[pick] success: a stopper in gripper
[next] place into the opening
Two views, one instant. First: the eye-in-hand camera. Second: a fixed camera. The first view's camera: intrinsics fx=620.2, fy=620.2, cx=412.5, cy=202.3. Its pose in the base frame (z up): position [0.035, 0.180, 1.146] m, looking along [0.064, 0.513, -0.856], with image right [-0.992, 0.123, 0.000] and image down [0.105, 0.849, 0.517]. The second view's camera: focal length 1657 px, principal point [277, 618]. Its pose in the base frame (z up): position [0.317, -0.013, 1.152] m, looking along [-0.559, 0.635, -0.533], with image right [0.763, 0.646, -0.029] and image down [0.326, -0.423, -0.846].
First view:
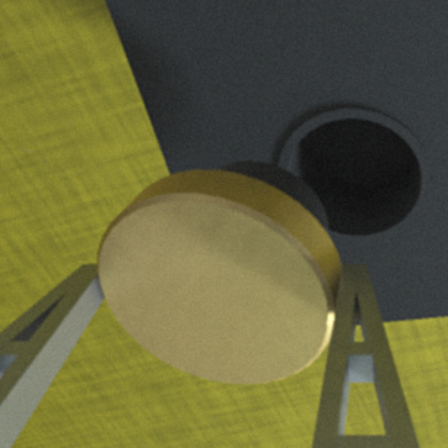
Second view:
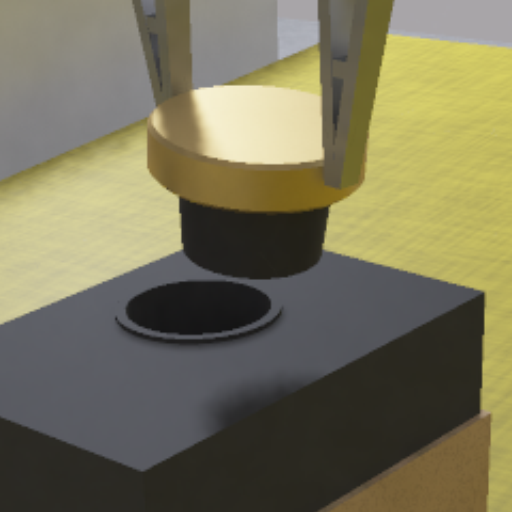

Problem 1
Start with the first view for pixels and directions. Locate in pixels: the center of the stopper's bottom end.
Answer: [262, 220]
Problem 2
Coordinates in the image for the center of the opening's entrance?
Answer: [355, 180]
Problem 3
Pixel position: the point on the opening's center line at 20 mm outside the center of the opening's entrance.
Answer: [348, 222]
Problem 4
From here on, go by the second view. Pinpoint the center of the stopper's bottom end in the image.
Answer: [252, 248]
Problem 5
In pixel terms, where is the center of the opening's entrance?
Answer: [198, 306]
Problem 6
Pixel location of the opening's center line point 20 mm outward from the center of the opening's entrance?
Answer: [193, 223]
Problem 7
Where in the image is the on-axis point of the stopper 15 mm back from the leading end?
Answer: [255, 183]
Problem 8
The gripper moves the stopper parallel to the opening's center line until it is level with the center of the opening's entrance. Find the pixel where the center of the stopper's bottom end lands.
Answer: [255, 328]
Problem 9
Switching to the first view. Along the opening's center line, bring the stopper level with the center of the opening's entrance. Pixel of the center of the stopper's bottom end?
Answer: [277, 180]
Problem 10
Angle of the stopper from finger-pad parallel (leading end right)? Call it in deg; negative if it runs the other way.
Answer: +7
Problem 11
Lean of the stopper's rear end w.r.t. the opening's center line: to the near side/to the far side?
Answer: far side
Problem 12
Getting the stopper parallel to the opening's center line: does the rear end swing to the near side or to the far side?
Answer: near side
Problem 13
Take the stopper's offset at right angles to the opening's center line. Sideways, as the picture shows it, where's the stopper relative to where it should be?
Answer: Too far left
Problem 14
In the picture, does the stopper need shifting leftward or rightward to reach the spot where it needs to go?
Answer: It needs shifting rightward.
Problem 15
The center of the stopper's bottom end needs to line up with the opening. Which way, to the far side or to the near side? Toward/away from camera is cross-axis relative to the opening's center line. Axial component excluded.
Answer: near side
